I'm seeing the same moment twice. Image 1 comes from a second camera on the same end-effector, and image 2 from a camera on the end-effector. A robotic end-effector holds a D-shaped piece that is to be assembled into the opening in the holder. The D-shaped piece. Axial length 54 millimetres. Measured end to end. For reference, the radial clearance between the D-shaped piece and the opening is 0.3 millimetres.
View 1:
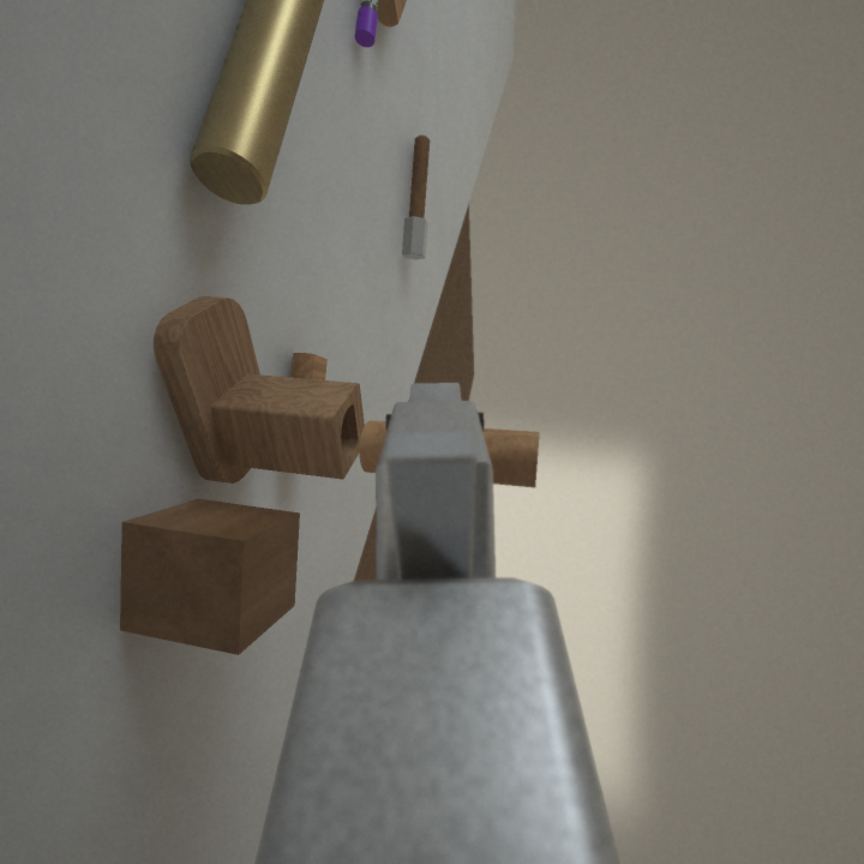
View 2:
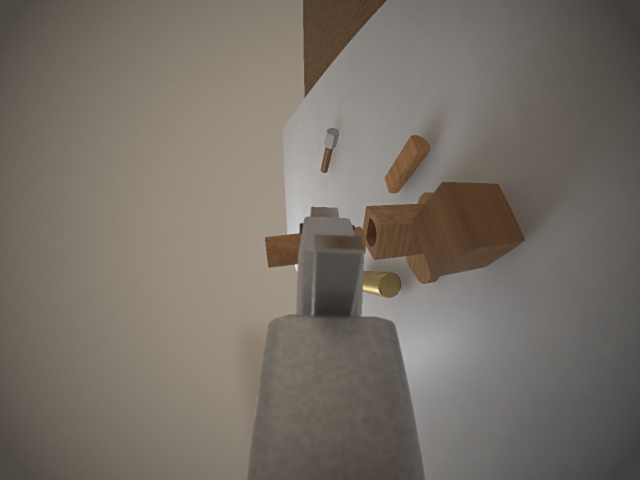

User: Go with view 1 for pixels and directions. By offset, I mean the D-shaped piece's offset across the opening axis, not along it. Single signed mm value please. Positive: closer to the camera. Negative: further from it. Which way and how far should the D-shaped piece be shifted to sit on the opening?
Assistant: -6
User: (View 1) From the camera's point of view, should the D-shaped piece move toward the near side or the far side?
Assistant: Toward the far side.
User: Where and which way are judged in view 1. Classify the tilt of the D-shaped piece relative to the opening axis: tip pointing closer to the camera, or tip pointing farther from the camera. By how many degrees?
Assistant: 1° farther
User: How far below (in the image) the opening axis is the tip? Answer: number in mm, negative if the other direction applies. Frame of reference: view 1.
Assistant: 5
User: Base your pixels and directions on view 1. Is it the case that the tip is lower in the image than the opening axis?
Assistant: Yes
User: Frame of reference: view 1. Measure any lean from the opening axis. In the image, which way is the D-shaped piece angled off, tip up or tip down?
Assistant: Tip down
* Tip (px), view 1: (368, 446)
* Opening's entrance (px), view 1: (351, 430)
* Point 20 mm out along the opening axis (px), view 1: (407, 436)
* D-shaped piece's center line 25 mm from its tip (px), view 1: (443, 452)
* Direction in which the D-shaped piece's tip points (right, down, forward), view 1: [-0.97, -0.07, 0.21]
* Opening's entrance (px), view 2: (370, 232)
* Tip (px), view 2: (360, 241)
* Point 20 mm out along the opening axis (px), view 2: (339, 235)
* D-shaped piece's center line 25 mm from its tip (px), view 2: (318, 246)
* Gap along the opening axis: 9 mm
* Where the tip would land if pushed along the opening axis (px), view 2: (375, 239)
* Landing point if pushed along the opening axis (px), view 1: (342, 443)
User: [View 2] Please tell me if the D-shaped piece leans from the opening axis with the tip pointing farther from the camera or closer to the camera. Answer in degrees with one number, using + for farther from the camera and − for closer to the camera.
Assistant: -1
